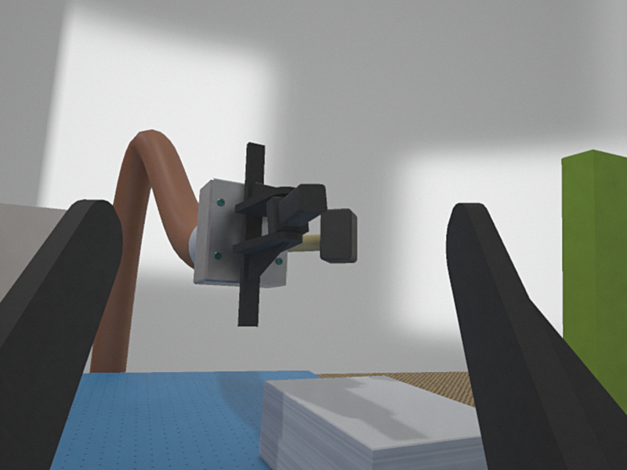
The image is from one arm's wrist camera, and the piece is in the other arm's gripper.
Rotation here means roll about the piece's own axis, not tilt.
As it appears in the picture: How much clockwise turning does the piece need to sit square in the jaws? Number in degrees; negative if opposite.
6
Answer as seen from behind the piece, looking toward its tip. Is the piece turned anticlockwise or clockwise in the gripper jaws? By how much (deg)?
clockwise, 6°
